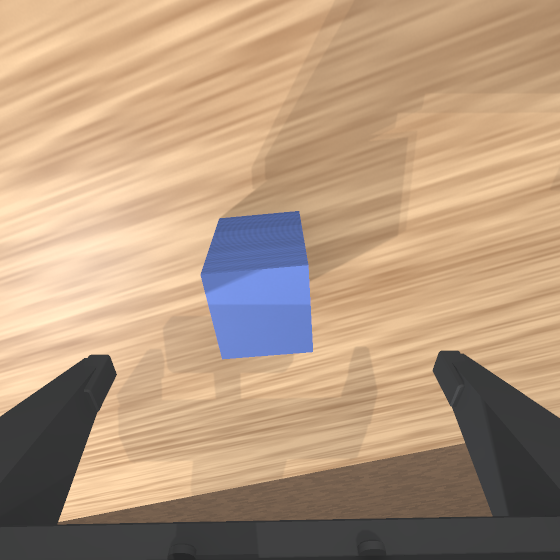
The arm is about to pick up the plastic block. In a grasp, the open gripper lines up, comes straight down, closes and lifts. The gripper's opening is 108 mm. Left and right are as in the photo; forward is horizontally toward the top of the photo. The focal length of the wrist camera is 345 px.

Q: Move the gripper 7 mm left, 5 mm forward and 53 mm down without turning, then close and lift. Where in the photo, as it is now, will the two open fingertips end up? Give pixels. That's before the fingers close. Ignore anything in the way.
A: (141, 269) and (378, 267)

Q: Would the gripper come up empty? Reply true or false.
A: false
